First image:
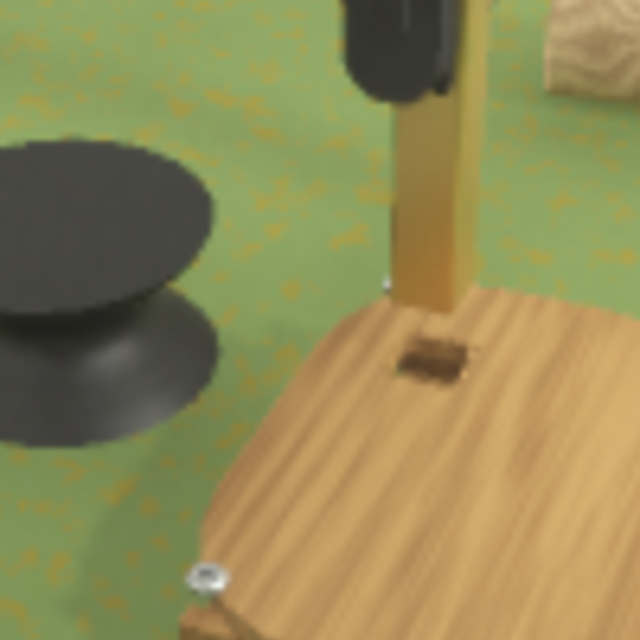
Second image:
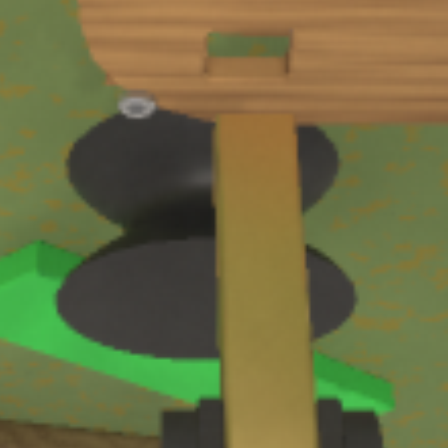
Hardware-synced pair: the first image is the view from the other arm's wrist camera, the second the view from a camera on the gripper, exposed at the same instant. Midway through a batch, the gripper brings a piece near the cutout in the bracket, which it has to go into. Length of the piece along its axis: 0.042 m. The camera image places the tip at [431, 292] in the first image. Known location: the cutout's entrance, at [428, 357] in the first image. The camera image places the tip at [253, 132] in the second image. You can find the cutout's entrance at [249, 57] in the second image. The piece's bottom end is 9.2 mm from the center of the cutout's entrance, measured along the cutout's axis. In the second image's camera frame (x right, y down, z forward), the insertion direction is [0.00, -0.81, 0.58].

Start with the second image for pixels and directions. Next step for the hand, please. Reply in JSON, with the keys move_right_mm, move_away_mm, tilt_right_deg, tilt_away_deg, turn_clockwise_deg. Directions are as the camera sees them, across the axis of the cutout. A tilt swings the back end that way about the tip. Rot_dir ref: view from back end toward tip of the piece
{"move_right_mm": 0.0, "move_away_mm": 0.0, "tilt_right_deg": 0, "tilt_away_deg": 0, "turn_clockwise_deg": 0}
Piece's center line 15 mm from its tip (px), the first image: [436, 177]
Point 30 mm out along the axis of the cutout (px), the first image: [438, 128]
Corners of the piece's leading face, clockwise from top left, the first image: [411, 268], [474, 282], [452, 318], [387, 303]
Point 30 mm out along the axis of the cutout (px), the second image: [263, 329]
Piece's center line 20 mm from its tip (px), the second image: [262, 321]
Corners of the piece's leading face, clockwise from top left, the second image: [215, 112], [295, 112], [288, 152], [213, 152]
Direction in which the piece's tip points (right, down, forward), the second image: [0.00, -0.81, 0.58]
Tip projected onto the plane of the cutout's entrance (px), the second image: [249, 57]
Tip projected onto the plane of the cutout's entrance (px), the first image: [428, 357]
